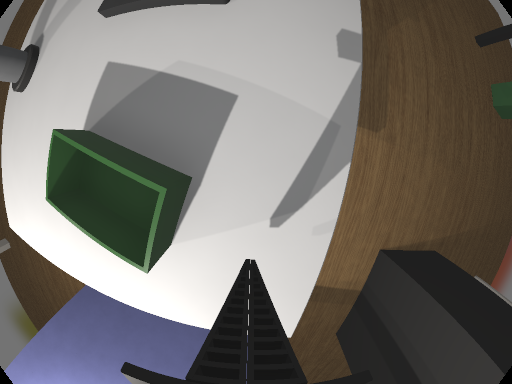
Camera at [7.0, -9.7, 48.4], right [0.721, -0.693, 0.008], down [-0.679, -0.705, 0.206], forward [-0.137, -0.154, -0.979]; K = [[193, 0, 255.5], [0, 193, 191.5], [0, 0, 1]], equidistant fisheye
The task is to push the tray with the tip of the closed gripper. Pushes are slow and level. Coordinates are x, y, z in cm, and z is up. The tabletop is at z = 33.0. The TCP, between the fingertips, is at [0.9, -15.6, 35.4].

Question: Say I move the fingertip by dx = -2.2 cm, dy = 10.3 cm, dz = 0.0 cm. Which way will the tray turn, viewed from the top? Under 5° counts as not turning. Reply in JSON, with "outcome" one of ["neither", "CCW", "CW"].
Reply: {"outcome": "CCW"}
